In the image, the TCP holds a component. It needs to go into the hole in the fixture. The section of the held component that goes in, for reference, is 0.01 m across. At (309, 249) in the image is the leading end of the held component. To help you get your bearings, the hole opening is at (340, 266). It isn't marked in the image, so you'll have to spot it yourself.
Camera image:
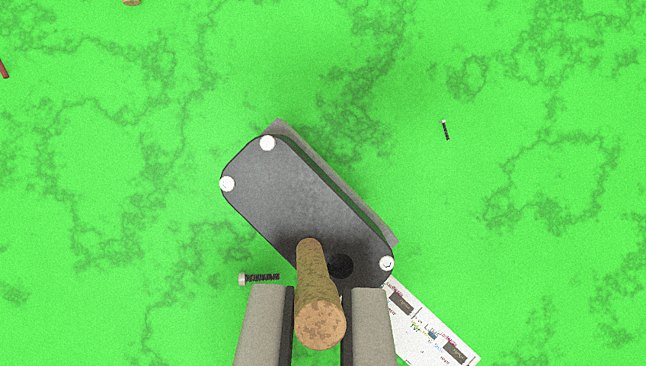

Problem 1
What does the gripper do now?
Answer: Tilt the component's back end 4 deg to the left, pivoting on its leading end. Shift the component 12.1 mm to the right and 7.1 mm further from the camera. Then guide it straight in.
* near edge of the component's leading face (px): (308, 240)
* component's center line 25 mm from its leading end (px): (312, 270)
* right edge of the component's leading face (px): (318, 249)
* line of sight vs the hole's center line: 17 deg
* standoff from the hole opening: 1.7 mm
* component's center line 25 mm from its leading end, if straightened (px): (306, 269)
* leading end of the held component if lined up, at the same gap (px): (340, 267)
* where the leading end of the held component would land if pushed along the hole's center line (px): (309, 248)
